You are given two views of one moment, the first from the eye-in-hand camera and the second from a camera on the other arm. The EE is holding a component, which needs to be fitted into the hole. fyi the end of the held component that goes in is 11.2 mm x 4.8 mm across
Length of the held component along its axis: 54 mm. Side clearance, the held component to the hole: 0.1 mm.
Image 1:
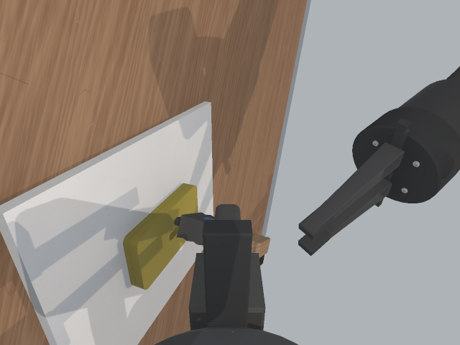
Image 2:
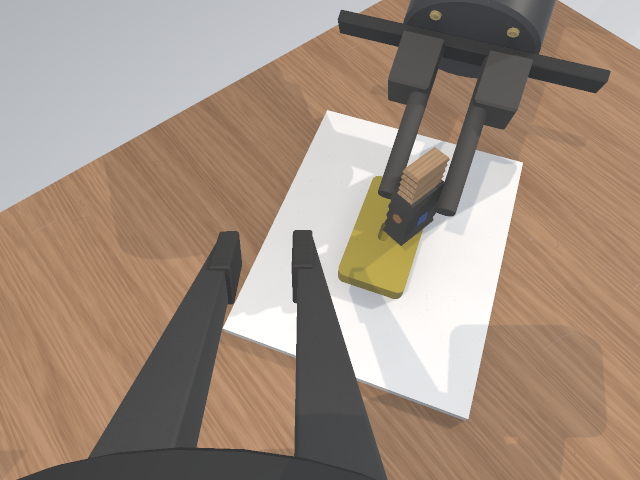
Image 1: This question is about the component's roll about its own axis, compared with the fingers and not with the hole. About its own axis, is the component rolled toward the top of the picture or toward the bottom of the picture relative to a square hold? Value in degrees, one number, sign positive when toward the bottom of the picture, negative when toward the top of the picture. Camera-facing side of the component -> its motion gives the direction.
-29

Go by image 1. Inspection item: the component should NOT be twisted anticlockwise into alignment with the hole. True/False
False

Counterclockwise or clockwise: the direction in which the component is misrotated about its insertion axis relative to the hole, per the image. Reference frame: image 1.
clockwise

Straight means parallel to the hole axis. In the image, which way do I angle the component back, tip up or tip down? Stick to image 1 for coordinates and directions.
Tip down

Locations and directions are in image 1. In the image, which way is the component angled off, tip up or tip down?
Tip up

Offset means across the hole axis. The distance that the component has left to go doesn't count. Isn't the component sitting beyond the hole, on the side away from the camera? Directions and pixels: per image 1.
No

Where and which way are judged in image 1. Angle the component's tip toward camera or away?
toward

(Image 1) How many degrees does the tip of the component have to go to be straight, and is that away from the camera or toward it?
3°, toward the camera

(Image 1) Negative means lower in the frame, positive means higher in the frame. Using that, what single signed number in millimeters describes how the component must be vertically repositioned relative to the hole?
-8.0 mm

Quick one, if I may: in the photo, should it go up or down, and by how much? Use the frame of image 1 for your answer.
Down, 8.0 mm
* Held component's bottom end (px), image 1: [179, 220]
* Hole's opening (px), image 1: [174, 233]
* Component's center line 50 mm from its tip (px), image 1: [257, 246]
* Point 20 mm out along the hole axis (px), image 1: [203, 241]
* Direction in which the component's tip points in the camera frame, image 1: [-0.90, -0.21, 0.38]
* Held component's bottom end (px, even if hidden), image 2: [405, 233]
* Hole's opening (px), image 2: [384, 231]
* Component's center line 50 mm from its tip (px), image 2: [425, 168]
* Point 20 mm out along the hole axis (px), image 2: [389, 211]
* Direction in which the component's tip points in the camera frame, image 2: [-0.01, 0.53, 0.85]
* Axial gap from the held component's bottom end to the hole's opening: 4.3 mm
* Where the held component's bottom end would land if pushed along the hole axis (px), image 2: [404, 237]
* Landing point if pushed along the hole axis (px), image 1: [173, 218]
